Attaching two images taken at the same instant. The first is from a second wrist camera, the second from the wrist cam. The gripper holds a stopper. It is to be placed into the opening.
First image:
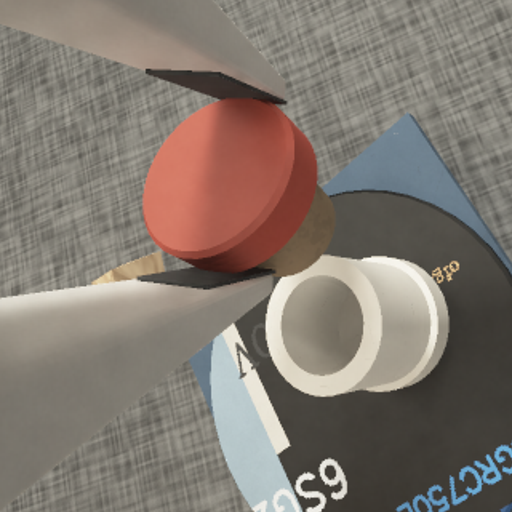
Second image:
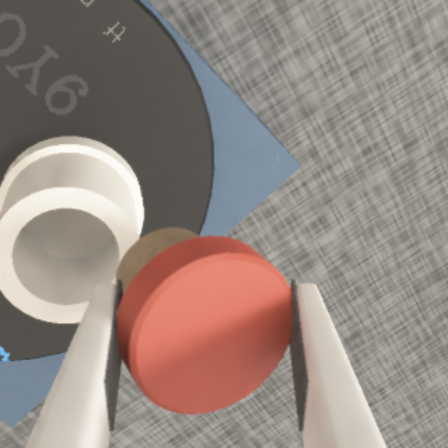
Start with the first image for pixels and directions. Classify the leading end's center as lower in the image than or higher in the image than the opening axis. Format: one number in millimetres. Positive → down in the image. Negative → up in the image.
-21.4
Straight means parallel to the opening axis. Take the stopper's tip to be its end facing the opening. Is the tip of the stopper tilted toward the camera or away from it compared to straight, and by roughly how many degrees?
Away from the camera, 3°
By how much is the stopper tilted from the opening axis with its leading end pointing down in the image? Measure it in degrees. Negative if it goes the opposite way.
16
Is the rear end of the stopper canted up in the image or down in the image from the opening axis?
Up
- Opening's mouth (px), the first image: x=320, y=325
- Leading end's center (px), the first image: x=290, y=229
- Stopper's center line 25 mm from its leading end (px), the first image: x=219, y=176
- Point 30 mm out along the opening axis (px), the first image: x=232, y=327
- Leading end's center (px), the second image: x=165, y=275
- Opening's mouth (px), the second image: x=66, y=257
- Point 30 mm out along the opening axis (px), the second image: x=60, y=321
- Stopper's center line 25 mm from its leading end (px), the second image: x=213, y=333
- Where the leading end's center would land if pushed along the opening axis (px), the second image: x=159, y=247
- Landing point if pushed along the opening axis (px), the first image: x=329, y=237
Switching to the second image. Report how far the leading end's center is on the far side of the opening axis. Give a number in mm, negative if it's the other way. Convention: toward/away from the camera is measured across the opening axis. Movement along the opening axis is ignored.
-1.3
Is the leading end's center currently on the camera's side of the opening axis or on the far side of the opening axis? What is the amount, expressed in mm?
Camera's side, 1.3 mm
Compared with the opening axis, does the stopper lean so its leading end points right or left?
Left
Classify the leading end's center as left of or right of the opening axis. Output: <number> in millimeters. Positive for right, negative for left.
21.3
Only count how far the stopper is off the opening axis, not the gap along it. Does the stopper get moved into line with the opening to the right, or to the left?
left
